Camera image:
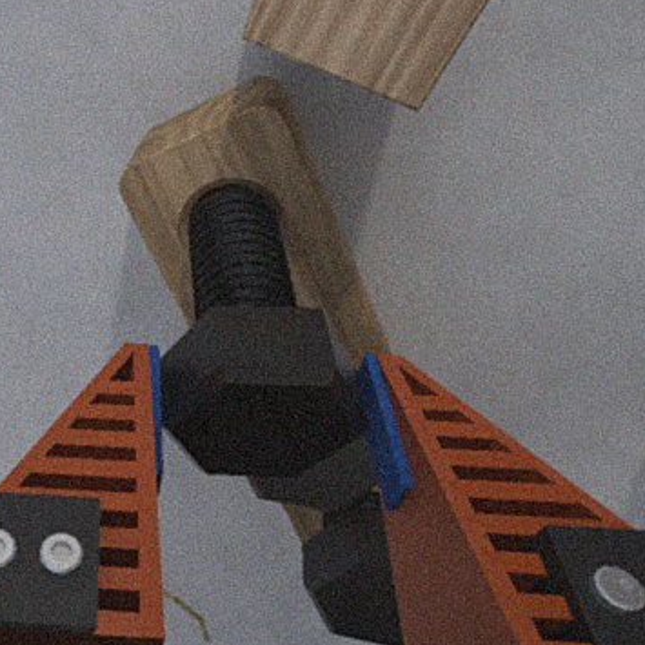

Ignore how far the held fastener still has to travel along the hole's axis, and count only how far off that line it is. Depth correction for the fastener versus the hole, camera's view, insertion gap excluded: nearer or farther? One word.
farther
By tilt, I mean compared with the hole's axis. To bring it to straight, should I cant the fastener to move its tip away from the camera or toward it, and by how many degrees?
Tip away from the camera, 16.7°
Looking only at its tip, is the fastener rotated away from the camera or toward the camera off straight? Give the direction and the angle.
Toward the camera, 16.7°
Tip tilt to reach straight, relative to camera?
16.7° away from the camera.
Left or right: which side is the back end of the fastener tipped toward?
Right
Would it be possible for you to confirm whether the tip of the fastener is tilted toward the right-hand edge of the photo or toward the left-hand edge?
It is tilted toward the left-hand edge.
